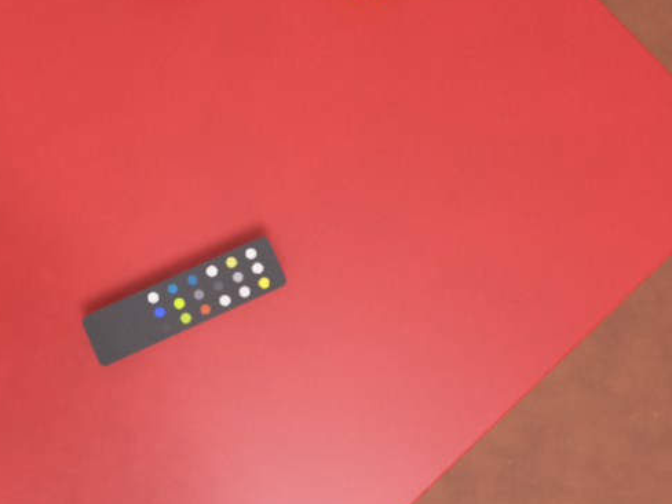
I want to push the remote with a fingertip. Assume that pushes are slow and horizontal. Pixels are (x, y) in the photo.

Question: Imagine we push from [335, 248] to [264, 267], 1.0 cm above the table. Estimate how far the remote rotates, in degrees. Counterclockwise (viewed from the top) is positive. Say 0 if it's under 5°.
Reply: 0
